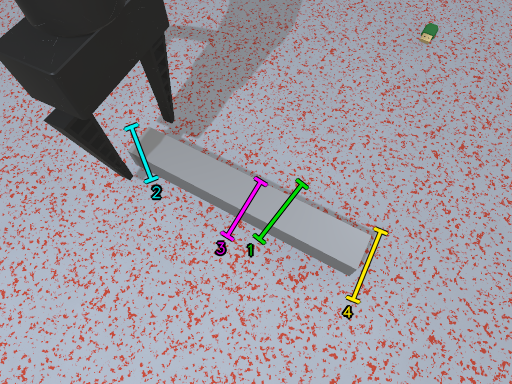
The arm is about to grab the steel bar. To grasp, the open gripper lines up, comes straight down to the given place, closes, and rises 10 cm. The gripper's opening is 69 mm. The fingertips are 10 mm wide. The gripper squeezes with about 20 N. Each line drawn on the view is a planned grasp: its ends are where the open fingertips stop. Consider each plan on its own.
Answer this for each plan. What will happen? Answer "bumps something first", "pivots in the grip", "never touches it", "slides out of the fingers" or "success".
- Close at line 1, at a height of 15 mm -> pivots in the grip
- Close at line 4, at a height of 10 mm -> never touches it
